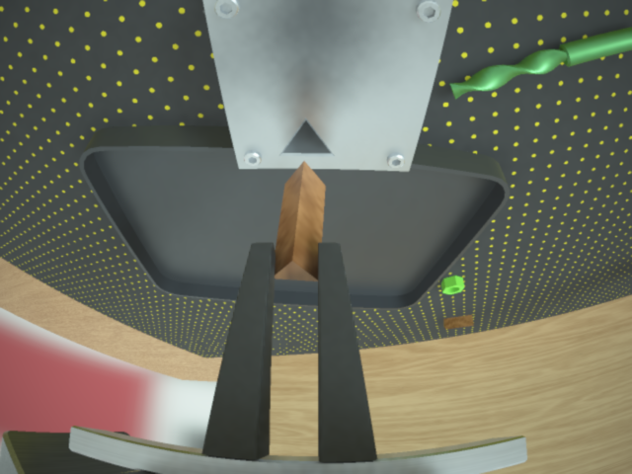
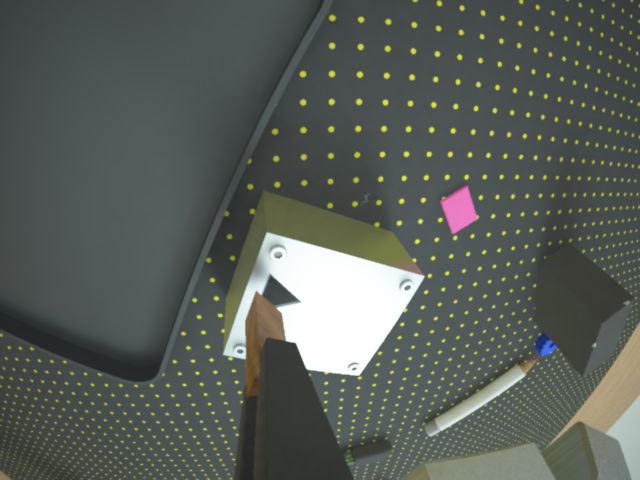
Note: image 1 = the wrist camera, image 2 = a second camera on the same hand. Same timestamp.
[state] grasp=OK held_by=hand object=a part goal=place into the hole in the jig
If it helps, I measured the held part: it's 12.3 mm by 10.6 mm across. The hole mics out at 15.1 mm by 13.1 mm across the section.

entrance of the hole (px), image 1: (306, 144)
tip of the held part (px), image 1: (304, 177)
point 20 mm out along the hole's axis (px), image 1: (303, 195)
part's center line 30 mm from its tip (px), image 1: (294, 269)
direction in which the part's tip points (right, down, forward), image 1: [0.07, -0.85, 0.52]
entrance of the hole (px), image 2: (275, 296)
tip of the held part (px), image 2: (261, 308)
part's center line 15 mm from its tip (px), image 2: (263, 340)
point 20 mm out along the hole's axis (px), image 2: (281, 338)
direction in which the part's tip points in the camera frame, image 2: [-0.18, -0.44, 0.88]
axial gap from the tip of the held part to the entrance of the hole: 8.2 mm
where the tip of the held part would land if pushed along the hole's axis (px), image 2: (260, 292)
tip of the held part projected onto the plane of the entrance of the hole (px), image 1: (305, 157)

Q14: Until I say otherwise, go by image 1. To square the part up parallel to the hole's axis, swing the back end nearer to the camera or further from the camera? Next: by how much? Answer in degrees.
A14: nearer, 1°

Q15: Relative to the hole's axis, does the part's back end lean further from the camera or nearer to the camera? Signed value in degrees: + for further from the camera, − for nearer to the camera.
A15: 1

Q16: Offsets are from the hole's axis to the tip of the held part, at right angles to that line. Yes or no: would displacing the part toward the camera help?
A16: Yes

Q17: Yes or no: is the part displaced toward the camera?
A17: No

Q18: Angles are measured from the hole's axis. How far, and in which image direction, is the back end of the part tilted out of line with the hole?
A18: 3° to the left

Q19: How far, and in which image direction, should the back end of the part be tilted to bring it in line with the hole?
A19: 3° to the right

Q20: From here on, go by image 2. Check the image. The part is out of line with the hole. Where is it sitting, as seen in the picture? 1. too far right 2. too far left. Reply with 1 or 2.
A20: 2

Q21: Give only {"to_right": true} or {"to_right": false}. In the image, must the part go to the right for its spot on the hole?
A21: {"to_right": true}
